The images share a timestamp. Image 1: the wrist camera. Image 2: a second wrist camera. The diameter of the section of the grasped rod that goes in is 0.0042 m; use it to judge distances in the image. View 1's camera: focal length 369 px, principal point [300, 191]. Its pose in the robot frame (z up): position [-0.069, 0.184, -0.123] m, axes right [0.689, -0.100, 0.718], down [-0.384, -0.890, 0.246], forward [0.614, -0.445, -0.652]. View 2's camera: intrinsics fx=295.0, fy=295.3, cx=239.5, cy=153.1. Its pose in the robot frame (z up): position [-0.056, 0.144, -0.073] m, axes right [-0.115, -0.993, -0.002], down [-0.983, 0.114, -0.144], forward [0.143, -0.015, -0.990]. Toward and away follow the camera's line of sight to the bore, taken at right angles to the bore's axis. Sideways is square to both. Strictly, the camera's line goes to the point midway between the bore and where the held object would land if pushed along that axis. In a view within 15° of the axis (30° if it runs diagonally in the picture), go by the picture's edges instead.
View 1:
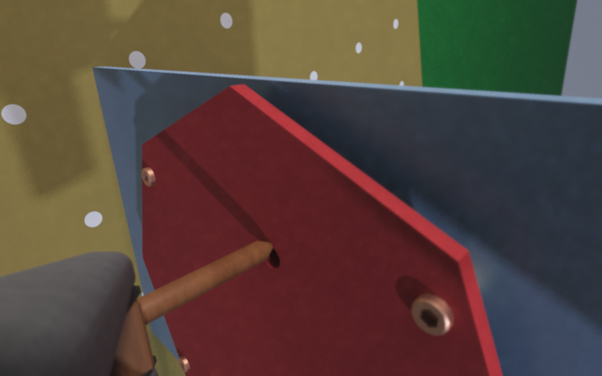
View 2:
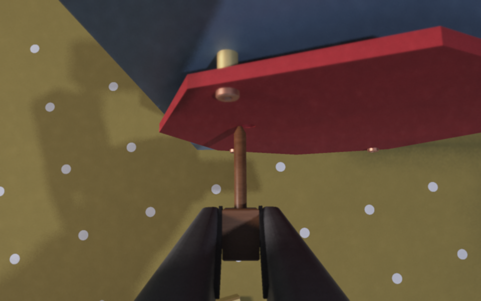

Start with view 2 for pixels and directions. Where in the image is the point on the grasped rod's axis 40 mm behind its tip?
[240, 244]
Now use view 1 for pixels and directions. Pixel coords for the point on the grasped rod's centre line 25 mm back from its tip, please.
[151, 306]
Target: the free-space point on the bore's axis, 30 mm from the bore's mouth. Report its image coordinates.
[123, 337]
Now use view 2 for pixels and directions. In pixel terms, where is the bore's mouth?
[247, 126]
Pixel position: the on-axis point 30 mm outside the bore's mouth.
[248, 213]
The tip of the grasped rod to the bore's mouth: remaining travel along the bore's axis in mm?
0.1 mm
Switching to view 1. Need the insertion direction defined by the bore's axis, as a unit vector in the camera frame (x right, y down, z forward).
[0.70, -0.29, 0.66]
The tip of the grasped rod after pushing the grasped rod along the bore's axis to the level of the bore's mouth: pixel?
[270, 245]
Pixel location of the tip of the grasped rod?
[270, 246]
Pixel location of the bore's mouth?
[271, 257]
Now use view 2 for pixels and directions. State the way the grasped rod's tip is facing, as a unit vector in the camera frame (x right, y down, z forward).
[-0.01, -0.99, 0.14]
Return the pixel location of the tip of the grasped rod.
[239, 126]
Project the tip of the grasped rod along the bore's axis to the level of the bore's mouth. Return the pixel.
[239, 126]
